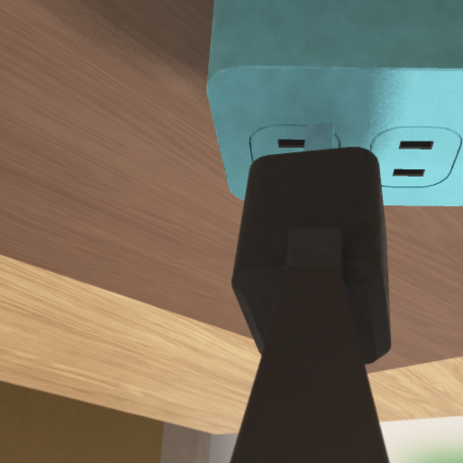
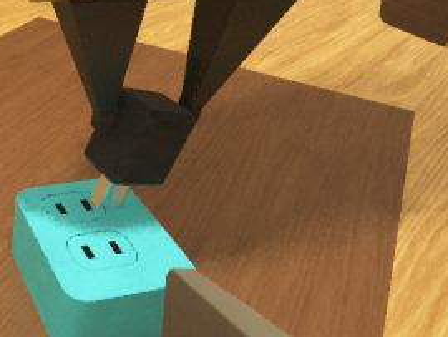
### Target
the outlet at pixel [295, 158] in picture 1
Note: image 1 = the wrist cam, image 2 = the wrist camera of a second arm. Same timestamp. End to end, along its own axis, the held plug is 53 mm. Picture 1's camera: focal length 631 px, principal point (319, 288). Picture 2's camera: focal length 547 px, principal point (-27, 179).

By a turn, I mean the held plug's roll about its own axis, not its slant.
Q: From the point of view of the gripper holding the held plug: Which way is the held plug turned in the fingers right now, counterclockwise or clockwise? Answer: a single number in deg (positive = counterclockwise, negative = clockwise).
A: 10
